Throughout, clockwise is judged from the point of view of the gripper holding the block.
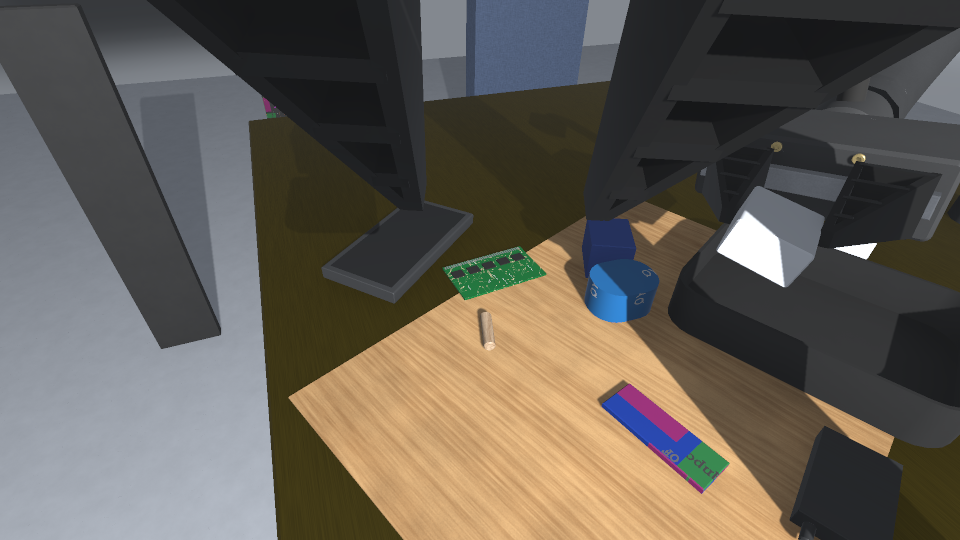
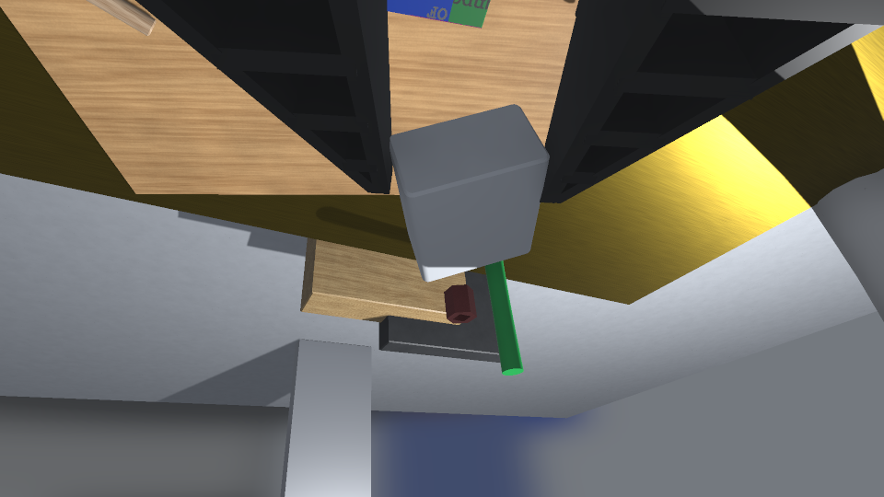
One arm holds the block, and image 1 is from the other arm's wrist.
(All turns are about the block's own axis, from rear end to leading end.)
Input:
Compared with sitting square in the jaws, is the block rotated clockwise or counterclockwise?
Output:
counterclockwise
